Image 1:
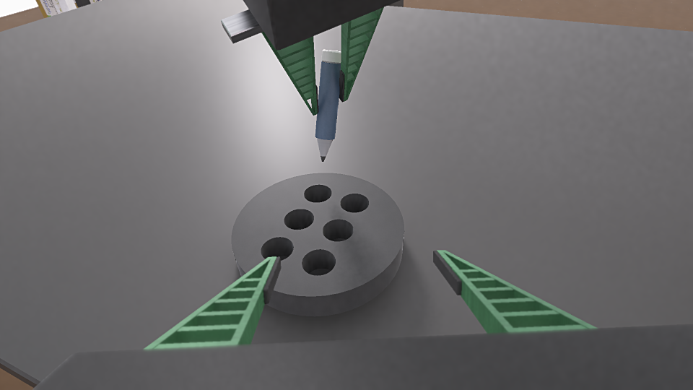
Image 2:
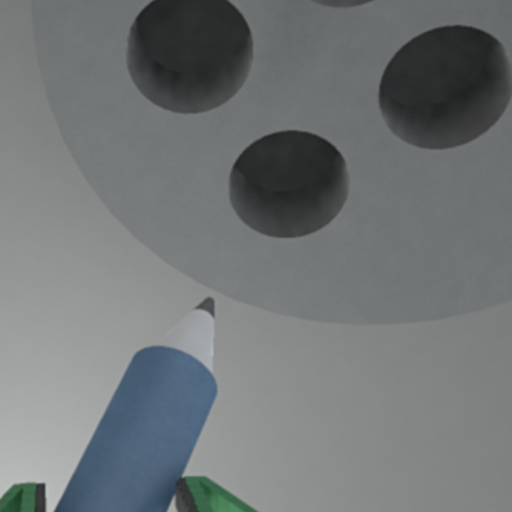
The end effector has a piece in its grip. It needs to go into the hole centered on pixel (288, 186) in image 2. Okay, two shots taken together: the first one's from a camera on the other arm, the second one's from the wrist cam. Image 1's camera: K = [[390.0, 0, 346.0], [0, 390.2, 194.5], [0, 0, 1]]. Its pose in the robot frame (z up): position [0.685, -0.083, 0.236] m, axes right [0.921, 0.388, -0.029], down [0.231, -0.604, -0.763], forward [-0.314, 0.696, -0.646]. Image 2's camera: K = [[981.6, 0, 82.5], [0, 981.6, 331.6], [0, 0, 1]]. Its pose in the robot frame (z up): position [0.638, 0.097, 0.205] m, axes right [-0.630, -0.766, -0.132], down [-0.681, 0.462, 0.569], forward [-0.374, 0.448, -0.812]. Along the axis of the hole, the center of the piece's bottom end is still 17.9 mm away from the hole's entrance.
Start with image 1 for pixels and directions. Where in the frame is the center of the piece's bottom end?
(322, 161)
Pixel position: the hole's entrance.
(317, 193)
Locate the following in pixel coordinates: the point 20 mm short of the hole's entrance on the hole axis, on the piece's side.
(315, 174)
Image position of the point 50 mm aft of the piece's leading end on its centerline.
(328, 103)
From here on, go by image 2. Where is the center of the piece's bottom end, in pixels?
(210, 300)
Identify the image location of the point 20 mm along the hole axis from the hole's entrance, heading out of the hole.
(292, 234)
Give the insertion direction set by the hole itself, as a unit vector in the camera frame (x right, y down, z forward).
[0.13, -0.57, 0.81]
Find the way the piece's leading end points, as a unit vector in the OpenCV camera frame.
[0.39, -0.70, 0.60]
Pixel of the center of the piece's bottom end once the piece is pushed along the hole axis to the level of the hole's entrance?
(212, 254)
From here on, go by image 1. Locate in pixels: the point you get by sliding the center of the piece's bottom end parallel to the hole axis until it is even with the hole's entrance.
(324, 177)
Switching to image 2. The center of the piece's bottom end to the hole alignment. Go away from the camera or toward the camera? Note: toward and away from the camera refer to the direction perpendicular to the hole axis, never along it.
Toward
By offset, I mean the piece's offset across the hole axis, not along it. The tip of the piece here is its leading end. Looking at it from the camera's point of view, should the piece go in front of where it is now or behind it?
front
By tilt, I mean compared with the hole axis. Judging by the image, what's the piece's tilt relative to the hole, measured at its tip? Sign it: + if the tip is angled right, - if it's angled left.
17.2°
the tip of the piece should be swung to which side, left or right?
left
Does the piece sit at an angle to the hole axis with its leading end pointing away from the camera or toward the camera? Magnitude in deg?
Toward, 11.8°
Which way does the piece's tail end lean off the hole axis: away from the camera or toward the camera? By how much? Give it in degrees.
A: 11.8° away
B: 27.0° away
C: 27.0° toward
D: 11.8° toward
A
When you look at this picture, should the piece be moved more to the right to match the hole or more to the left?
right
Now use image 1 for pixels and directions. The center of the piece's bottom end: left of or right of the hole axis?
Right
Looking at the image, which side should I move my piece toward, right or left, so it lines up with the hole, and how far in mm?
Left, 6.7 mm
